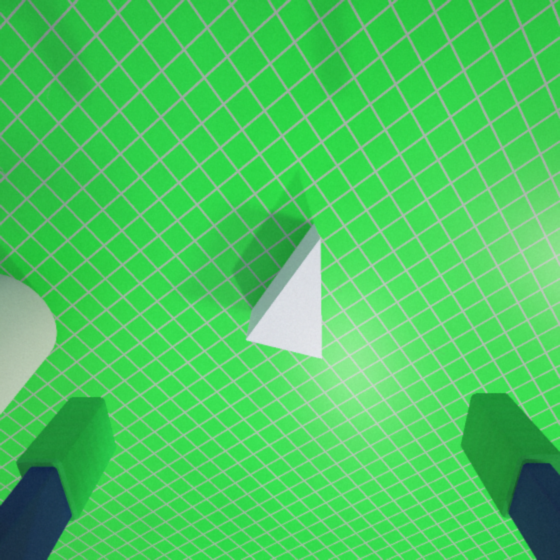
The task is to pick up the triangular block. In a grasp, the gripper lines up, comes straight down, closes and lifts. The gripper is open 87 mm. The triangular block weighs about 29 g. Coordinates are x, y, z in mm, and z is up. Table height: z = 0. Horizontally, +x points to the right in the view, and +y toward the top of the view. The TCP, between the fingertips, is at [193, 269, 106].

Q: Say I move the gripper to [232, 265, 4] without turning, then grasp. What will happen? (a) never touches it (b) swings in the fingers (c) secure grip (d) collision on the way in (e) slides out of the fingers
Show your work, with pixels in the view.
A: Open fingertips: [277, 285] and [445, 282]
Their height above the table: 4 mm
Way in: a finger hits the triangular block at [258, 322].
Answer: d
